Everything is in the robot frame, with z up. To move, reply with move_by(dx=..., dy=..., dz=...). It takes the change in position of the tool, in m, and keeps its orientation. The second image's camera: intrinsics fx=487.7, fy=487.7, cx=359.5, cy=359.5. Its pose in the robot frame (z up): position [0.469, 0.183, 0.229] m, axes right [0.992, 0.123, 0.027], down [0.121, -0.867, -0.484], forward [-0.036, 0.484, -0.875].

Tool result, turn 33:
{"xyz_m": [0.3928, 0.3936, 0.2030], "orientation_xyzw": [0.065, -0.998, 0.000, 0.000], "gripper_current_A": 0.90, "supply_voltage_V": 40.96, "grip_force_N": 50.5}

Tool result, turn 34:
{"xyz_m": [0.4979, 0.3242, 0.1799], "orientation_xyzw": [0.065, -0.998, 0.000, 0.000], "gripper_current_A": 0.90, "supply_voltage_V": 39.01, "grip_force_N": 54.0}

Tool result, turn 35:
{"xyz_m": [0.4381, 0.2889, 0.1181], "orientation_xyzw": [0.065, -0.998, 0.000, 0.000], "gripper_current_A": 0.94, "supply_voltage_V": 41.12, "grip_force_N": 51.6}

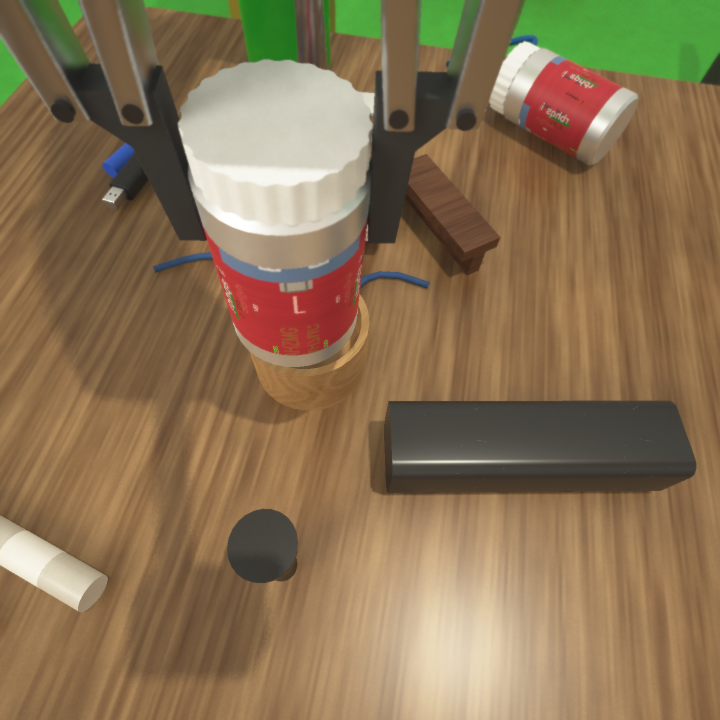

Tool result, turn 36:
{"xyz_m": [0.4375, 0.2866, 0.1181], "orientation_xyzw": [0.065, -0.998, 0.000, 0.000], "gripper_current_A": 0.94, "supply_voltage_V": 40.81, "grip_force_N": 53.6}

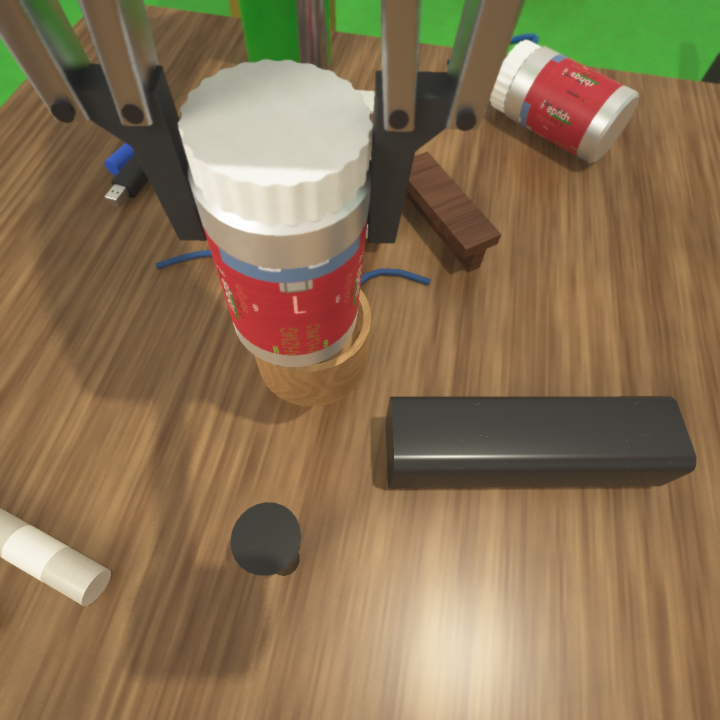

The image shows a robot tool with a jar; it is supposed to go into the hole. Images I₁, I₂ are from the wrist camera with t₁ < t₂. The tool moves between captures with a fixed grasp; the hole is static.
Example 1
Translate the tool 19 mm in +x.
move_by(dx=0.0190, dy=0.0000, dz=0.0000)
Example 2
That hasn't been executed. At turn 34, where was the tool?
[0.4979, 0.3242, 0.1799]
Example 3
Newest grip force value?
53.6 N
